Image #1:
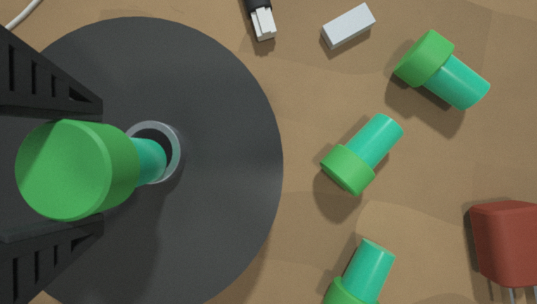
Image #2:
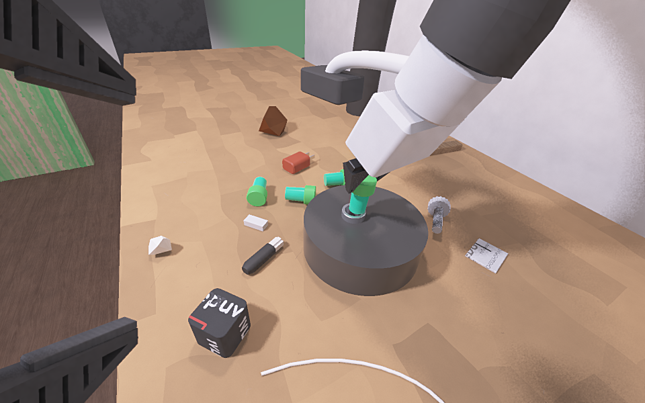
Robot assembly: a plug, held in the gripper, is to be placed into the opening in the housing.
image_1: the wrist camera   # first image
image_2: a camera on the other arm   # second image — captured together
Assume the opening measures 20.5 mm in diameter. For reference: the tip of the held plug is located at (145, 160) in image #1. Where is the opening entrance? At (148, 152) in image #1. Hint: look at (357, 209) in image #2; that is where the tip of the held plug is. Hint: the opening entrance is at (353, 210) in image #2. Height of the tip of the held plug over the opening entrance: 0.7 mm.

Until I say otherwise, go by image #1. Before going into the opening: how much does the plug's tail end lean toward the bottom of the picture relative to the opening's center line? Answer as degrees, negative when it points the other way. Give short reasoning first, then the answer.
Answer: Tip at (145, 160)
30 mm back along its center line: (93, 167)
If it were straight, that would be at (95, 161)
The difference has a component of 5.5 px toward the bottom of the picture
At about 3.25 px/mm, that's 5.5 / 3.25 = 1.7 mm
Its tail end leans asin(1.7 / 30) = 3° that way, so its tip points toward the top of the picture
=> 3
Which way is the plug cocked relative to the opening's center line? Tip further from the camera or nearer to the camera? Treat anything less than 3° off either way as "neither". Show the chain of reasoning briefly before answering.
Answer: If it were straight, the plug would be seen about 27° from end-on
It's seen about 29° from end-on
Its tail end leans 29 - 27 = 2° further from the camera, so its tip points nearer to the camera
=> neither
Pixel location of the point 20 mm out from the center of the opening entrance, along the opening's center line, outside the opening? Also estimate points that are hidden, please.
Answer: (120, 150)
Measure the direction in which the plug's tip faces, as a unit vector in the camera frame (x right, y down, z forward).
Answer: [0.07, -0.03, 1.00]
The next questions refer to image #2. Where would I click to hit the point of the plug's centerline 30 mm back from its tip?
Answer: (362, 187)
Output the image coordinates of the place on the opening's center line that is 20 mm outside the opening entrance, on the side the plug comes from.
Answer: (356, 196)
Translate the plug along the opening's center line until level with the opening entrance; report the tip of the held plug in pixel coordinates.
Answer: (357, 209)
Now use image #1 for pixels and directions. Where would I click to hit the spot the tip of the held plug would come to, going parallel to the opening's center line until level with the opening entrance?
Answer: (146, 160)
